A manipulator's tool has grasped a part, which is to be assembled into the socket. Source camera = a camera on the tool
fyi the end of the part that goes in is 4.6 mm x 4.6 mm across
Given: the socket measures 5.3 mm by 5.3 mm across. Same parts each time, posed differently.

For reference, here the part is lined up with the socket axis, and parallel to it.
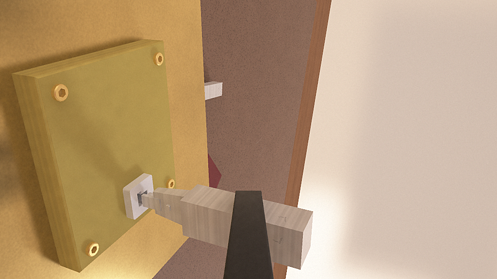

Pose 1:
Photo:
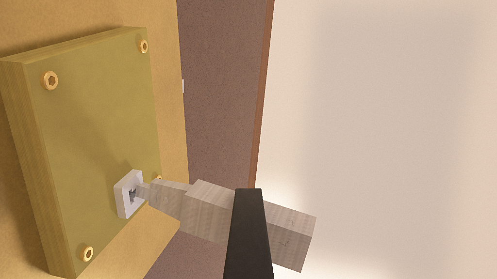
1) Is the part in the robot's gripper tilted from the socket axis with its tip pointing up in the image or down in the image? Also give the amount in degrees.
9 deg up
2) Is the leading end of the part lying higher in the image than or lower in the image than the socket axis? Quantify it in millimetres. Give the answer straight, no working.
2.5 mm higher
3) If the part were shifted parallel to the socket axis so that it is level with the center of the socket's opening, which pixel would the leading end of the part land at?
[137, 187]

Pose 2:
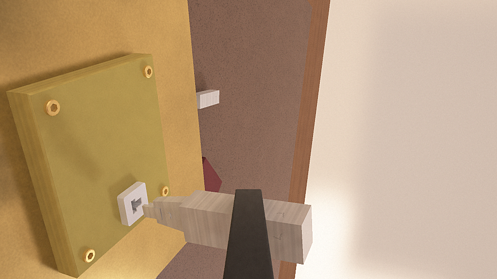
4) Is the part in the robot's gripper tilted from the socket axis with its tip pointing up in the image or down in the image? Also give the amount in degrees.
3 deg down
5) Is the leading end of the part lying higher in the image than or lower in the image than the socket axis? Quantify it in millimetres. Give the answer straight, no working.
0.6 mm lower
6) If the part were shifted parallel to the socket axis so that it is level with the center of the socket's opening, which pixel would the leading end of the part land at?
[132, 204]

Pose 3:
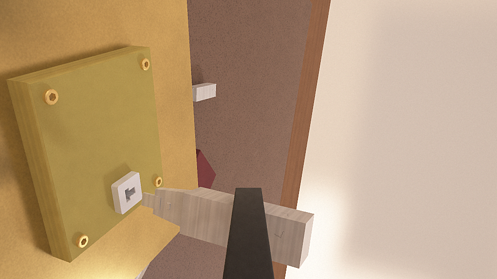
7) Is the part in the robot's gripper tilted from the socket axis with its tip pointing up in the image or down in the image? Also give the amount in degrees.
0 deg
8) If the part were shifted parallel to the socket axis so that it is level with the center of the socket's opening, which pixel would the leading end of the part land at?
[119, 190]
